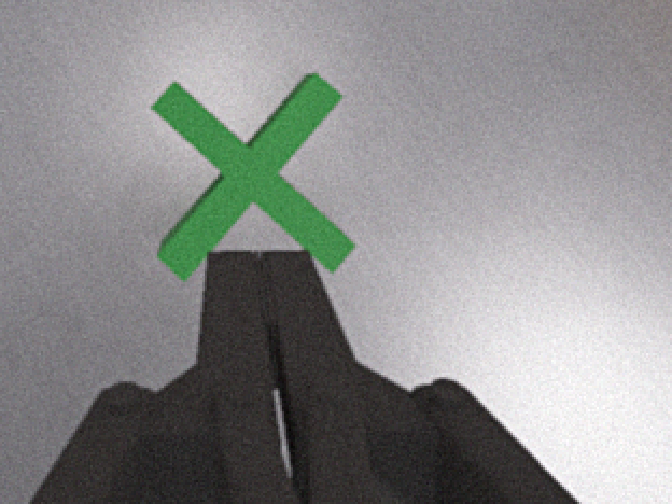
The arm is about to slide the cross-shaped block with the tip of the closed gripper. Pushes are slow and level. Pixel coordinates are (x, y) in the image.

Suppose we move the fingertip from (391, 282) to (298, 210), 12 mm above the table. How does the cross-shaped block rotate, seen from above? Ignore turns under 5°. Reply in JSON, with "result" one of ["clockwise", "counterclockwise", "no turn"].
{"result": "no turn"}
